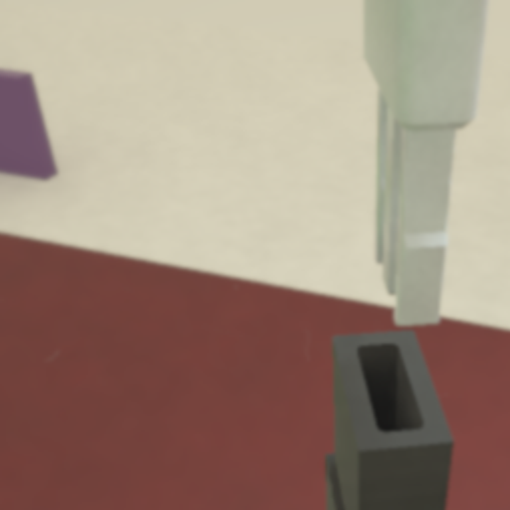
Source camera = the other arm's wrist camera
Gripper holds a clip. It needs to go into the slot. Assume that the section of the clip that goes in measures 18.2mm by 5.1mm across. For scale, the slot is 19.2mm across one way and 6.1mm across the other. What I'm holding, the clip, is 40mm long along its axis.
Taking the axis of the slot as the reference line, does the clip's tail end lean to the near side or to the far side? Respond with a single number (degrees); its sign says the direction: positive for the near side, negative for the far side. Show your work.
Tip at (404, 288)
20 mm back along its center line: (413, 122)
If it were straight, that would be at (413, 122)
The difference has a component of 0.0 px to the near side
At about 3.44 px/mm, that's 0.0 / 3.44 = 0.0 mm
Its tail end leans asin(0.0 / 20) = 0° that way
Answer: 0
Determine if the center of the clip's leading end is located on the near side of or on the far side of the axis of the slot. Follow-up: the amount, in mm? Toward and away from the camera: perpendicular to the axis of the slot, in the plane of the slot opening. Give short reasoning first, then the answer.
Tip at (404, 288), slot at (388, 384)
Gap along the axis ≈ 13.1 mm
Pushed straight in, it lands at (400, 373)
Its miss has a component of 11.6 px to the far side
Scale that way ≈ 4.46 px/mm
Offset = 11.6 / 4.46 = 2.6 mm
Answer: 2.6 mm to the far side
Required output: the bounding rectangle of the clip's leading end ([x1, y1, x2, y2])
[373, 254, 439, 325]
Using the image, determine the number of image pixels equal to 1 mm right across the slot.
7.5
